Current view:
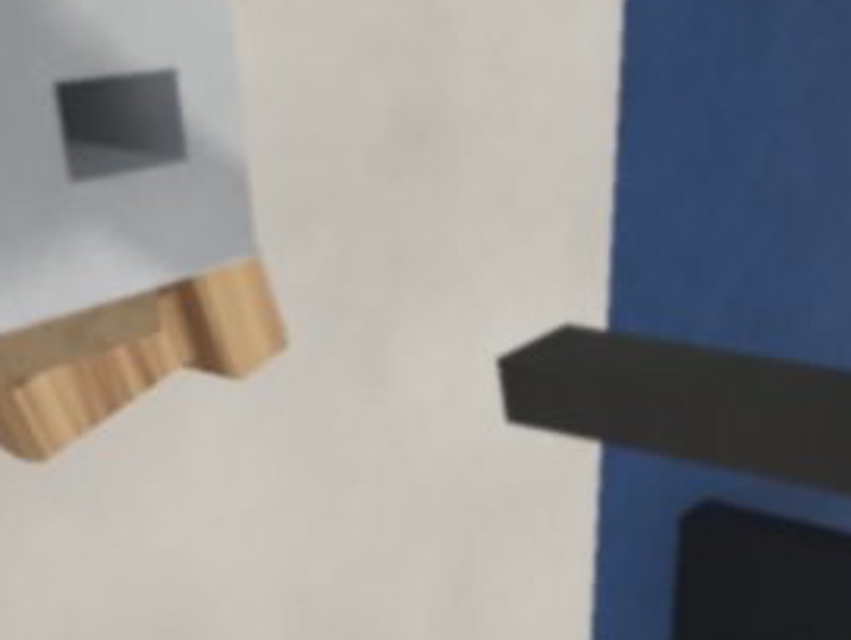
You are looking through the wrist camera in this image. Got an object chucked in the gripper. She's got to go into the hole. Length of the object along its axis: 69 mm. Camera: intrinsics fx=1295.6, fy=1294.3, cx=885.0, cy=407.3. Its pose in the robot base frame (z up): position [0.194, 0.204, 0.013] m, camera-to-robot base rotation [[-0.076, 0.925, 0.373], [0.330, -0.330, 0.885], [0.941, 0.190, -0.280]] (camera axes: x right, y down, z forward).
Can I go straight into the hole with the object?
No. Swing the object's tail end 8 degrees farther from the camera, pivoting on its tip. Twist it 4 degrees clockwise, as seen from its tail end. Shift the object 11.8 mm up in the image and 25.7 mm closer to the camera. Then guide it straight in.

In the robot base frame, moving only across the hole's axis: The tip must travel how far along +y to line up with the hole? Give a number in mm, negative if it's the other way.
-19.8

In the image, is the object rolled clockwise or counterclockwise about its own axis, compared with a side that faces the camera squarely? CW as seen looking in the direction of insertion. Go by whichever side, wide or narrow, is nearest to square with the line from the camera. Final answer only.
Counterclockwise

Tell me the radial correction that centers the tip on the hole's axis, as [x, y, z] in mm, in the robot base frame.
[-20.2, -19.8, 0.0]

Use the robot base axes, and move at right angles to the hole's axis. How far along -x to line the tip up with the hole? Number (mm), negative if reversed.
20.2

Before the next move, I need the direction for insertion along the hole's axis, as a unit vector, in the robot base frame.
[0.00, 0.00, -1.00]

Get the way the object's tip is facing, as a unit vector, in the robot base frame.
[0.07, 0.12, -0.99]

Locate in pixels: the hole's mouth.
x=125, y=123

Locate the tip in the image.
x=536, y=371

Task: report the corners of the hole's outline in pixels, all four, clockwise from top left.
x=53, y=82, x=176, y=67, x=188, y=160, x=70, y=184

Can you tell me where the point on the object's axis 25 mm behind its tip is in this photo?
x=809, y=423

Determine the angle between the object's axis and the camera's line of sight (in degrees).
51 degrees

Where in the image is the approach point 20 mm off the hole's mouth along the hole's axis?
x=384, y=166

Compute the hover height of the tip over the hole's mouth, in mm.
17.0 mm

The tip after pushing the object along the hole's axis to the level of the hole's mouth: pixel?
x=360, y=334

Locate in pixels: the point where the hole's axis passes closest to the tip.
x=342, y=160
